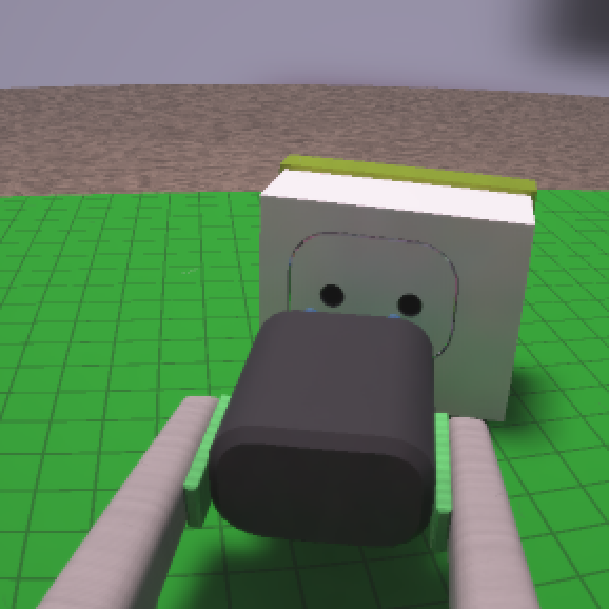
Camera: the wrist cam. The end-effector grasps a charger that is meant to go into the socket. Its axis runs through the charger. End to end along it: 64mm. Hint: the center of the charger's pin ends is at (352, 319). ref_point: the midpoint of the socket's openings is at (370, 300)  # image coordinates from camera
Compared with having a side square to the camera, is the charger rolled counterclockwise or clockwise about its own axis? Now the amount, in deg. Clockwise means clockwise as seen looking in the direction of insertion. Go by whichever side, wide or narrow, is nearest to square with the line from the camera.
counterclockwise, 7.4°

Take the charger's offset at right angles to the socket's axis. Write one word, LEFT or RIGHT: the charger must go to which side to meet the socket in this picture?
RIGHT

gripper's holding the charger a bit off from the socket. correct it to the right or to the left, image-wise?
to the right

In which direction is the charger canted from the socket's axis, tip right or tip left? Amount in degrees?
left, 5.0°
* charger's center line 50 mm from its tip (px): (327, 448)
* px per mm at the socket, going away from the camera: 3.7
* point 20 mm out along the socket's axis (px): (356, 338)
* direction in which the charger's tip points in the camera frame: [0.04, -0.35, 0.93]
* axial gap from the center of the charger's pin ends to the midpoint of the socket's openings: 10.7 mm
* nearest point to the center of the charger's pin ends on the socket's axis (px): (363, 320)
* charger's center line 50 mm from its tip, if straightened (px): (301, 445)
